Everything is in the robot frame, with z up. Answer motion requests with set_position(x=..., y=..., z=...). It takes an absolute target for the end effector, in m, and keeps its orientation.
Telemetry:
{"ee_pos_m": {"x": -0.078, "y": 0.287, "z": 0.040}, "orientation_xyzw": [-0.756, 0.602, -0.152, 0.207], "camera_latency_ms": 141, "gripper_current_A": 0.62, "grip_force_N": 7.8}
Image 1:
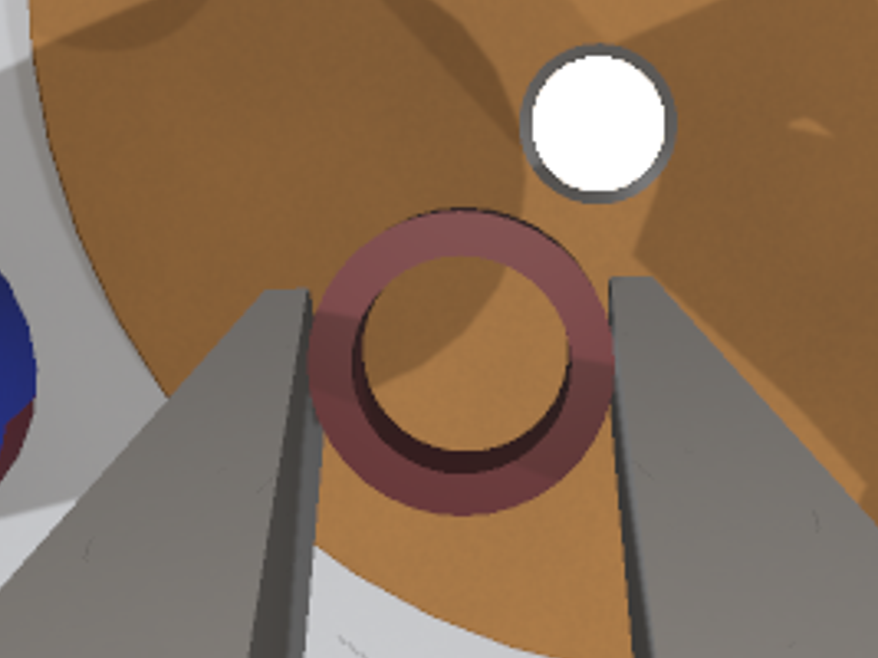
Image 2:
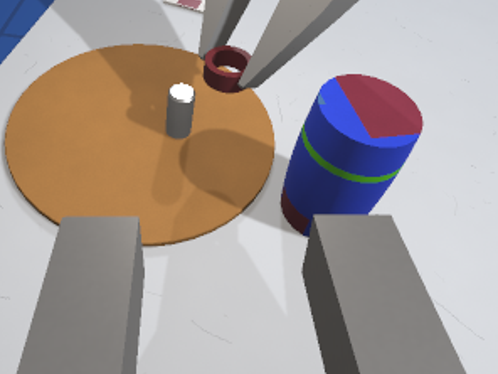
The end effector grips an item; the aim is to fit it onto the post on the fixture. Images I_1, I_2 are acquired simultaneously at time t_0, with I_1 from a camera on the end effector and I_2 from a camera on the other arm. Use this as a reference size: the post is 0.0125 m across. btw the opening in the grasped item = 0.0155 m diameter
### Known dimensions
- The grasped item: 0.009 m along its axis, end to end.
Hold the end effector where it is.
set_position(x=-0.078, y=0.287, z=0.040)
